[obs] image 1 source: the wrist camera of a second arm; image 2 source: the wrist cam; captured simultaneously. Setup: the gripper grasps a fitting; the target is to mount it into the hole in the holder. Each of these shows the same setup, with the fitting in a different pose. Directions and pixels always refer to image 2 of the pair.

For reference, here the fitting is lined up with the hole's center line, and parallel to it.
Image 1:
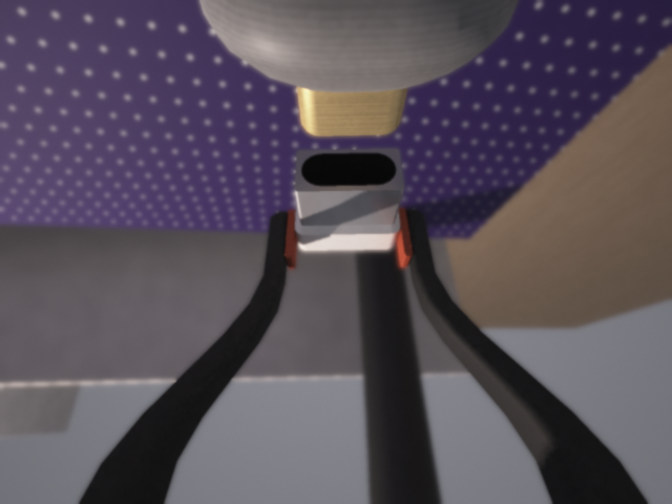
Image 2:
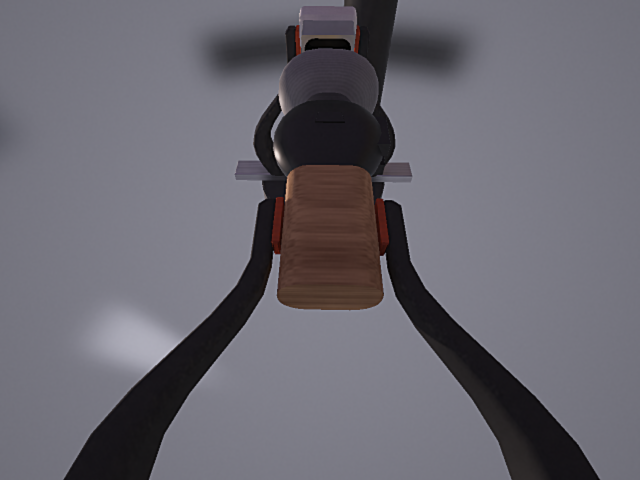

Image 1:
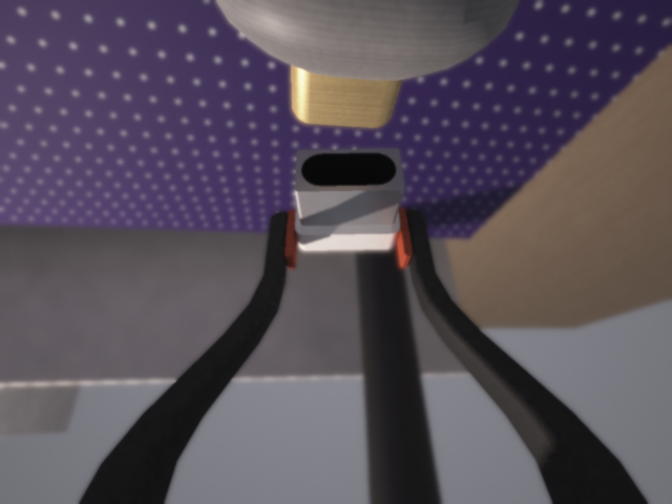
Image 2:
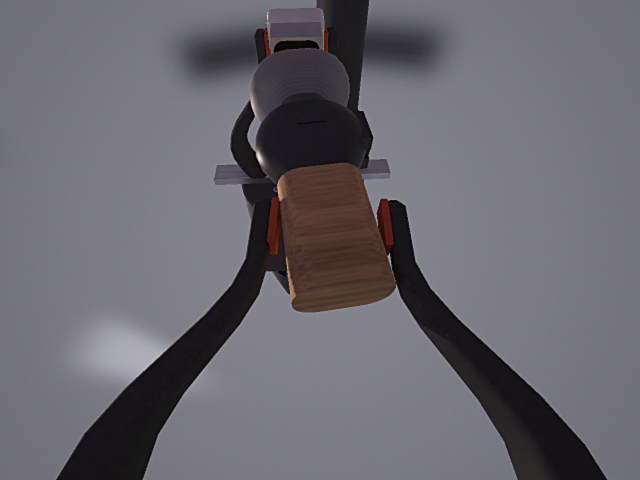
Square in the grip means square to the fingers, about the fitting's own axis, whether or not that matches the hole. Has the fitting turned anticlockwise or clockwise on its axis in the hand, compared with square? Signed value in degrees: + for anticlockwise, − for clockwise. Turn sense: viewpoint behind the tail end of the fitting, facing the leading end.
0
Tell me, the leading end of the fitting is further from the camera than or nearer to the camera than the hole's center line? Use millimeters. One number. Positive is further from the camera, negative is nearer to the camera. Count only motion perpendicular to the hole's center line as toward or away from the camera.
-1.3
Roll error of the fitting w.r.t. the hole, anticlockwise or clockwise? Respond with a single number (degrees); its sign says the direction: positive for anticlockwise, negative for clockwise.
0
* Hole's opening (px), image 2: (296, 51)

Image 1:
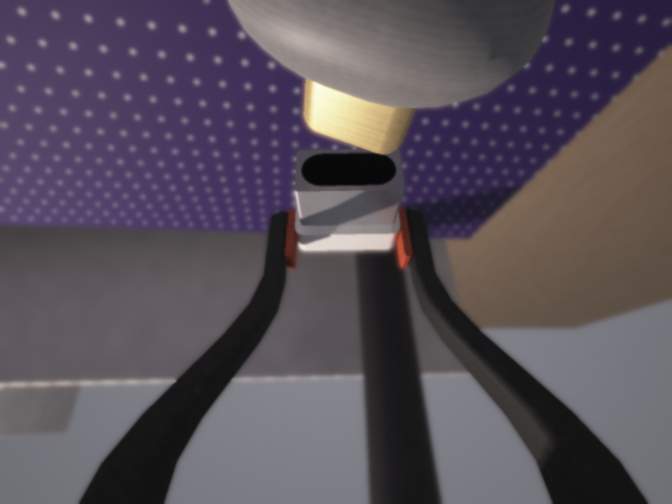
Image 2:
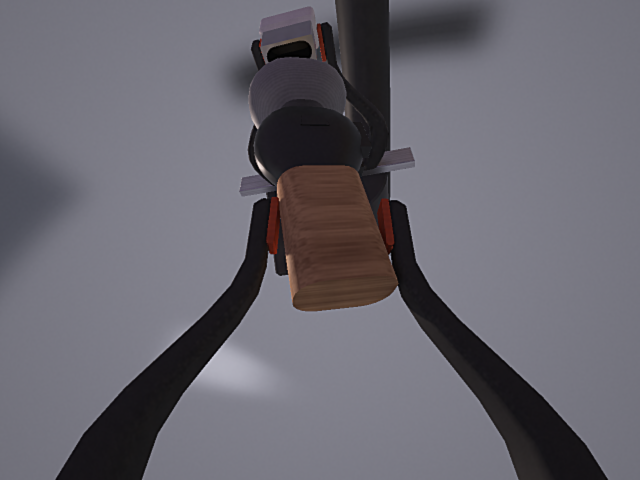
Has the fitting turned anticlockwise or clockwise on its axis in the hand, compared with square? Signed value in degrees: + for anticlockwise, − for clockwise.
-8
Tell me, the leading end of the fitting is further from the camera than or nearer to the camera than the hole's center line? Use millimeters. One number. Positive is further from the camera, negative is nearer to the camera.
2.2
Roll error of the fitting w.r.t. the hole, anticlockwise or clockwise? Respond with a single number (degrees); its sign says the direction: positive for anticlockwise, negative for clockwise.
-20
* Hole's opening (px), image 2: (289, 54)

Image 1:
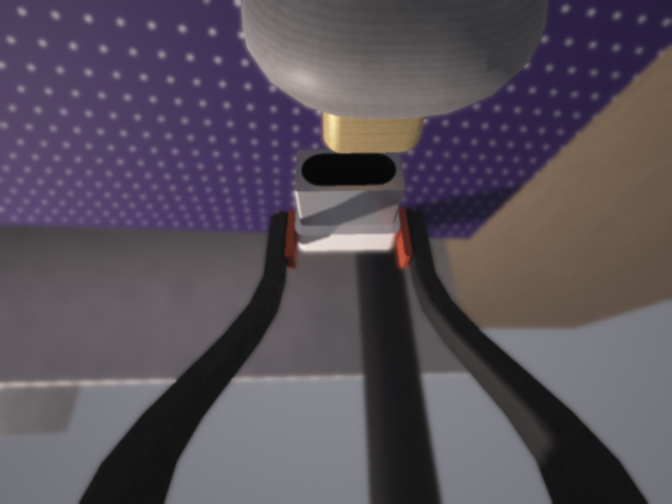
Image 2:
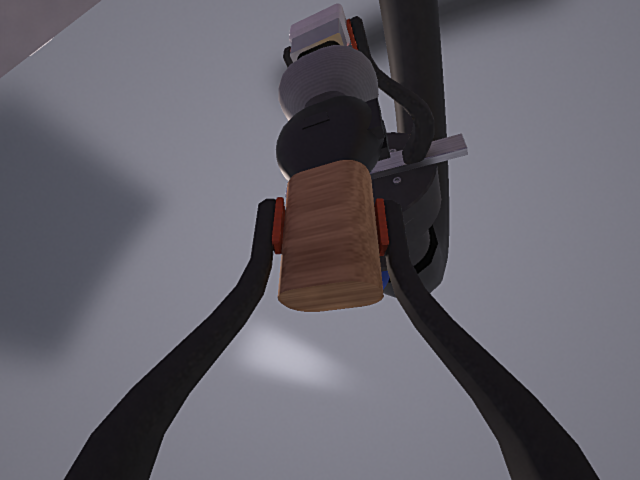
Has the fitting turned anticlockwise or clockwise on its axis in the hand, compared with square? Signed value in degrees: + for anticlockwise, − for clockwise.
23
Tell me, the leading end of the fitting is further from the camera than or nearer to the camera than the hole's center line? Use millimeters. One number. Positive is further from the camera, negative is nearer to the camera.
-1.1
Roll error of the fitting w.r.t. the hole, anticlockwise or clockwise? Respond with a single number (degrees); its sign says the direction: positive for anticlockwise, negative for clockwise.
0
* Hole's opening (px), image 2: (319, 57)

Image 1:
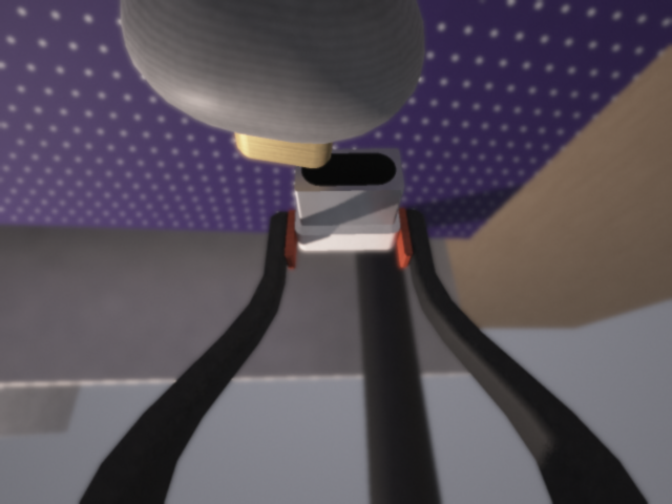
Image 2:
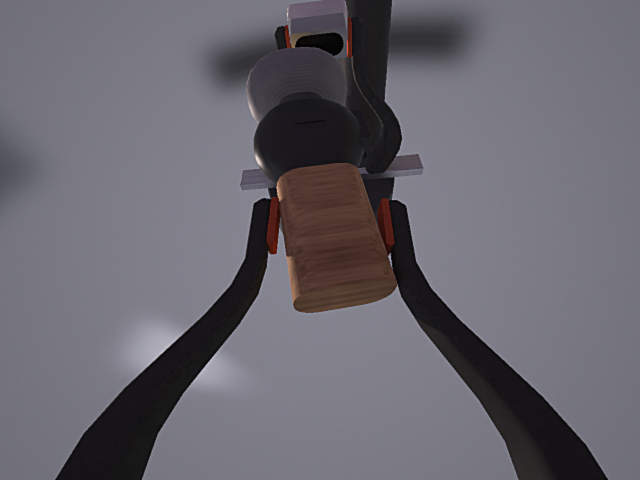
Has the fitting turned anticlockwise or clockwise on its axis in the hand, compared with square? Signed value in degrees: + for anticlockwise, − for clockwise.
0
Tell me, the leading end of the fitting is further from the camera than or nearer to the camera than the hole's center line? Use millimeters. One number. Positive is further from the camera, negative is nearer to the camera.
3.0
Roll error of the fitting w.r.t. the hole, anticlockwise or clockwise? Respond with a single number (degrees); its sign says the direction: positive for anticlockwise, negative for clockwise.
-6
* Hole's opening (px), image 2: (319, 46)
